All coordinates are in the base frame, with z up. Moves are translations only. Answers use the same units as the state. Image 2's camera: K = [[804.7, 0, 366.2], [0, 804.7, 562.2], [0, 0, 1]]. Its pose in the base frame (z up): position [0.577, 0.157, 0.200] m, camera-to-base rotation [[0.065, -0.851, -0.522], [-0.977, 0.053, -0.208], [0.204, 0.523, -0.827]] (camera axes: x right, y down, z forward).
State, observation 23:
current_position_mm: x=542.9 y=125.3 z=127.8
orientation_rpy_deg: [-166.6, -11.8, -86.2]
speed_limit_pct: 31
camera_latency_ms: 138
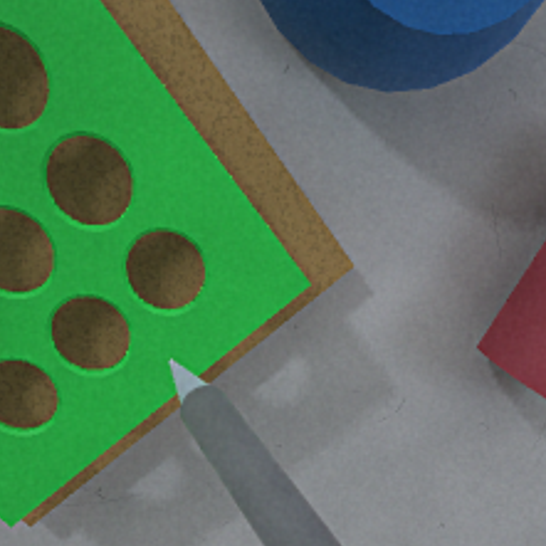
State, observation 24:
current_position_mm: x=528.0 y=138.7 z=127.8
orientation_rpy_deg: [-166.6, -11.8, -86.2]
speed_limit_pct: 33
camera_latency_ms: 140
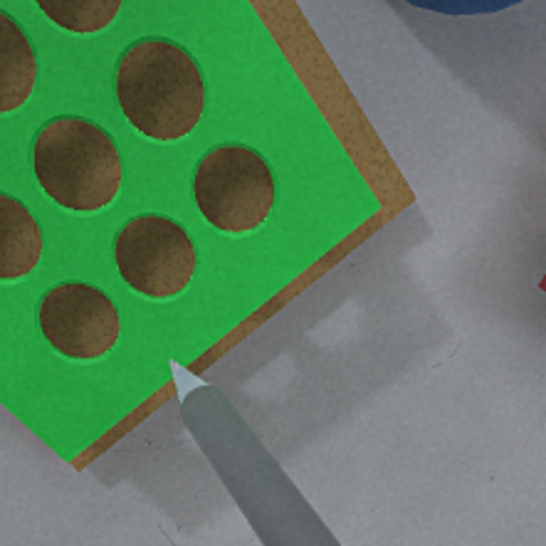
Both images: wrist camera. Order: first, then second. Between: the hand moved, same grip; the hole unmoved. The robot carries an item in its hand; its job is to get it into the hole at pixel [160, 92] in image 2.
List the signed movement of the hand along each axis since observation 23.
x=-14.9 y=13.4 z=0.0

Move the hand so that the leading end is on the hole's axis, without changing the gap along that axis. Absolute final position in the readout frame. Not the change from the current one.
x=564.9 y=138.2 z=127.8
